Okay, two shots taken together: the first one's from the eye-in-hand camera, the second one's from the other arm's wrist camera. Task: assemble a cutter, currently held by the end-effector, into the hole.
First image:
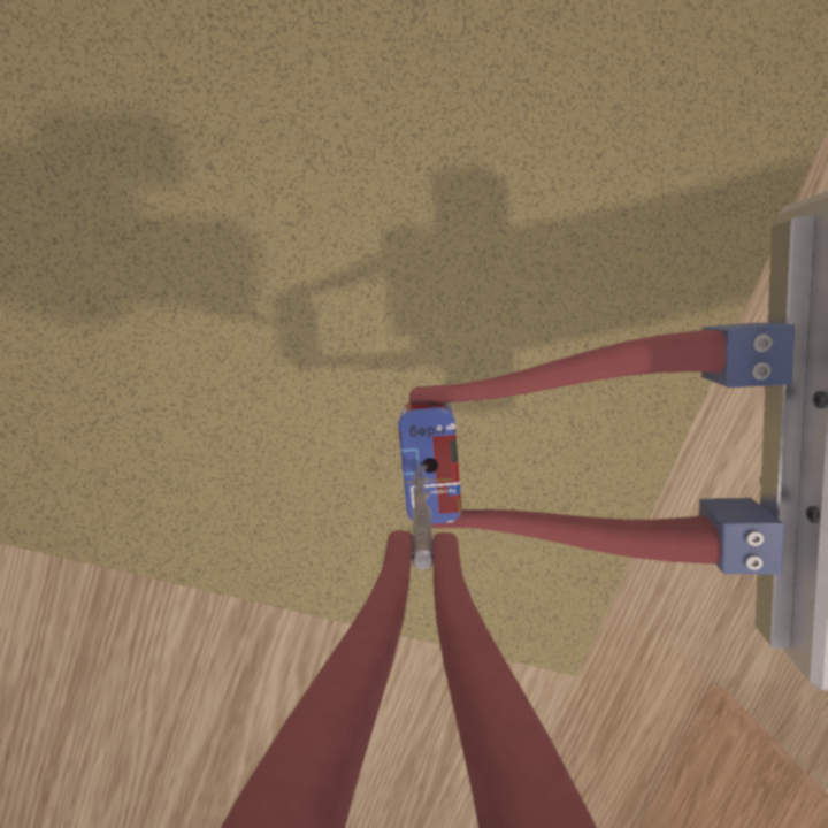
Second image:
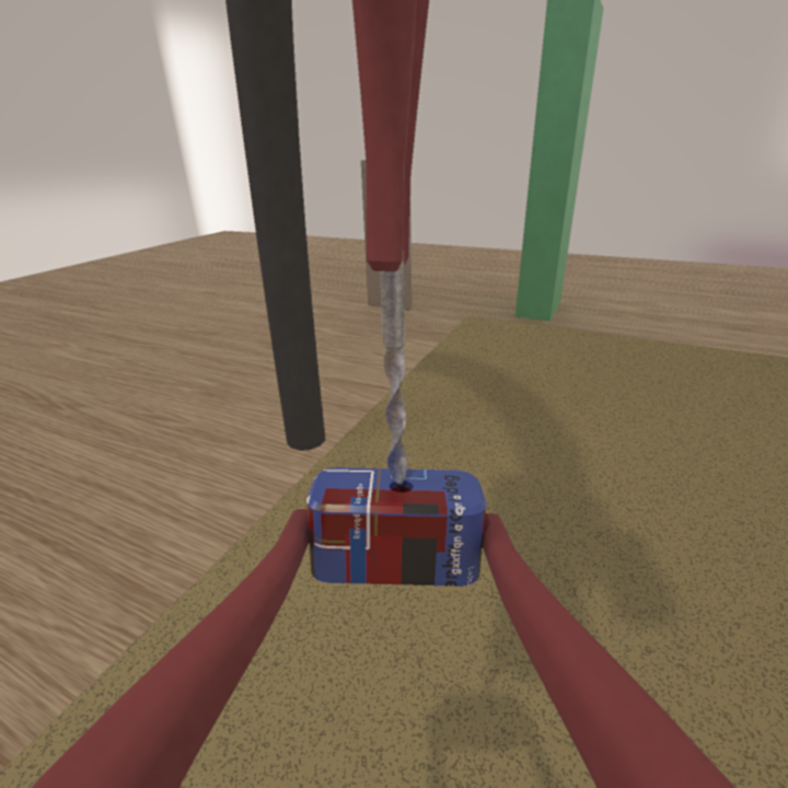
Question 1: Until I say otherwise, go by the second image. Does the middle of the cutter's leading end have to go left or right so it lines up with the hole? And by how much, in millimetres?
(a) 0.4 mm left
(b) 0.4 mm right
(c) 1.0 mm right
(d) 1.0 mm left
c

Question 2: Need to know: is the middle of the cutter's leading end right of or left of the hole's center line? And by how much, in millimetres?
1.0 mm left

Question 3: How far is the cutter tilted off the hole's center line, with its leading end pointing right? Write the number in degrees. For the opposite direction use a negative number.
+2

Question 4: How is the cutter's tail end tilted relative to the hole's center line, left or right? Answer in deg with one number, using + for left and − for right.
+2

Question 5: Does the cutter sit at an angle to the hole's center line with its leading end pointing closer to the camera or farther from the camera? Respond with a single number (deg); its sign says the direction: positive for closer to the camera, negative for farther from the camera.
-1

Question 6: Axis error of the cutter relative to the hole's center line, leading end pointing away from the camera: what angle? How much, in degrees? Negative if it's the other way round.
+1

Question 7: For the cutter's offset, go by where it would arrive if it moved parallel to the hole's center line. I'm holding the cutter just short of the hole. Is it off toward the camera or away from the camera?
It's off away from the camera.

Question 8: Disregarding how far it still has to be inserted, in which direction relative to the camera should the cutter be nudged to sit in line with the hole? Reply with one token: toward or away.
toward
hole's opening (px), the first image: [430, 465]
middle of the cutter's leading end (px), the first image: [420, 469]
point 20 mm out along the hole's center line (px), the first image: [429, 485]
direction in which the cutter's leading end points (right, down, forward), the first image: [0.01, -0.23, 0.97]
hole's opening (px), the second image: [401, 486]
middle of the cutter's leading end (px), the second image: [397, 478]
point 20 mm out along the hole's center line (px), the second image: [403, 405]
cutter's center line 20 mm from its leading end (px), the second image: [395, 400]
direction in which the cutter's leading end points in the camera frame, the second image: [0.03, 0.94, 0.35]
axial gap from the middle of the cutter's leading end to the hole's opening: 0.2 mm
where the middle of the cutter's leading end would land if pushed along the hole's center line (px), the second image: [397, 479]
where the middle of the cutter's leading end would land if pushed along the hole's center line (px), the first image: [420, 468]

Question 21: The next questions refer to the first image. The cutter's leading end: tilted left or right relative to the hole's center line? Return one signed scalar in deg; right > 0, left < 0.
-2

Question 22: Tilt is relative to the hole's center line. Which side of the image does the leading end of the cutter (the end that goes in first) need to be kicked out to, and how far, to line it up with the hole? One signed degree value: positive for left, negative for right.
-2°

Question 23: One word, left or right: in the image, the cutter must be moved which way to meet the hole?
right

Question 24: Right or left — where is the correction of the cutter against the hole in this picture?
Right
